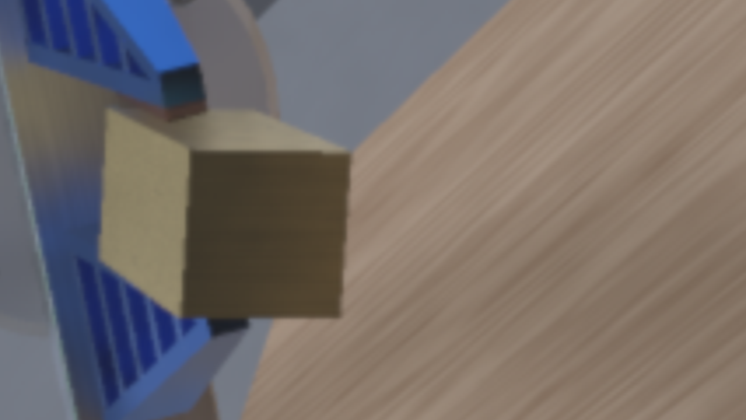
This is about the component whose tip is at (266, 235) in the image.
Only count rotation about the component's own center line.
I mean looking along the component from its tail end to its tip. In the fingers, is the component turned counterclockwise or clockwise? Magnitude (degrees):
Counterclockwise, 14.6 deg
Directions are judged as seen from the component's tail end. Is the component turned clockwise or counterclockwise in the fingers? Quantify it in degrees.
Counterclockwise, 14.6 deg
